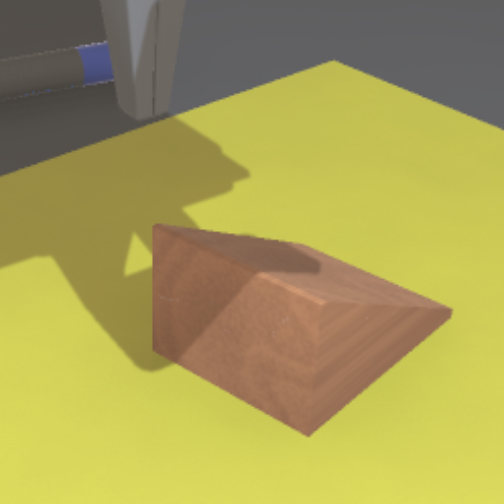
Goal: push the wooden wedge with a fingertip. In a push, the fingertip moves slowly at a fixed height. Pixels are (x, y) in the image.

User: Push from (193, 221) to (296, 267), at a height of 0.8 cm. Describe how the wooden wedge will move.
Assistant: It slides, and turns clockwise by about 15° (seen from above).

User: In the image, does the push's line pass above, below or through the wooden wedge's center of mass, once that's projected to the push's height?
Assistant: Above it

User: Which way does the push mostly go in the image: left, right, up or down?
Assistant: right
